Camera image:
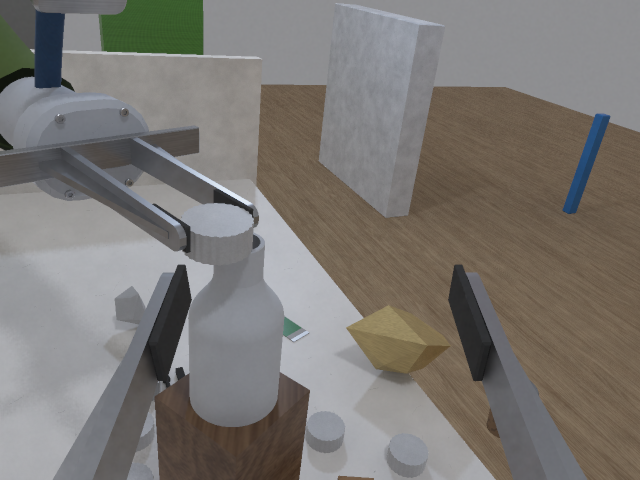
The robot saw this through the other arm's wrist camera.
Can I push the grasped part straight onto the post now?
No. Tilt the grasped part's upper end 2° further from the camera, pivoting on its lower end. Shift the grasped part 9.4 mm to the right and 7.1 mm further from the camera. Then slide it straight on.
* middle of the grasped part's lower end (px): [217, 246]
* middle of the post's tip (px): [239, 241]
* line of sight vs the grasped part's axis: 59°
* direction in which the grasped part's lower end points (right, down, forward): [-0.11, 0.86, 0.50]
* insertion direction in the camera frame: [-0.10, 0.88, 0.46]
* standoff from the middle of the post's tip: 1.1 mm
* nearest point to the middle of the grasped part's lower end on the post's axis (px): [239, 238]
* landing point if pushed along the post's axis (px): [217, 248]
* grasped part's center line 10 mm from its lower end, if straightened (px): [217, 225]
